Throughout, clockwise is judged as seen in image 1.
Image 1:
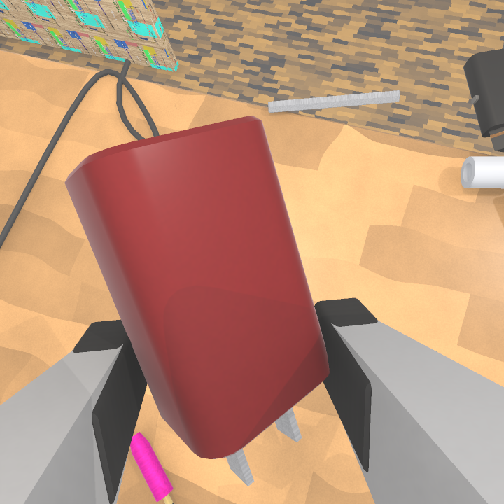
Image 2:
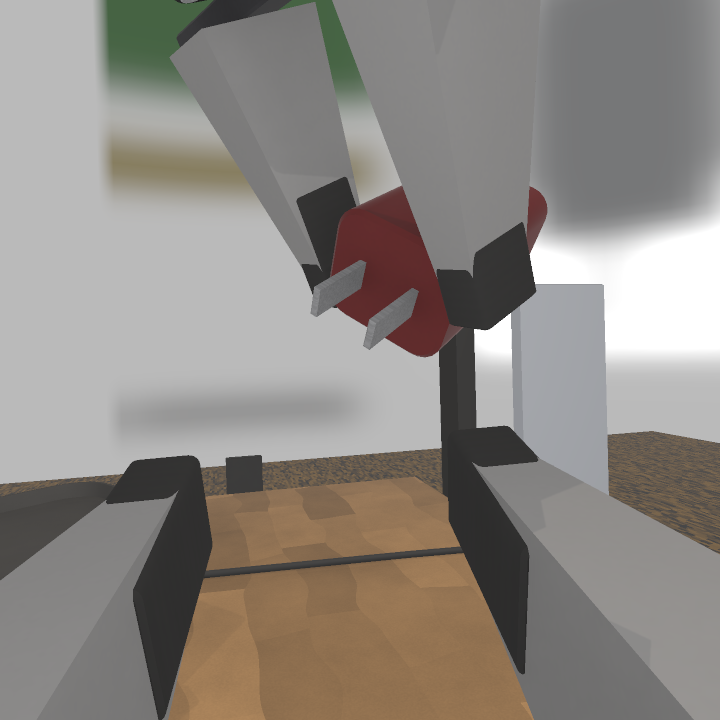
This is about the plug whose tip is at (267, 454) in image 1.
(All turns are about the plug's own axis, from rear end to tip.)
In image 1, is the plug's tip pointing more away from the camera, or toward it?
away
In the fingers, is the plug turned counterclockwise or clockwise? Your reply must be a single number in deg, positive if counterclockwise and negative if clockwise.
31
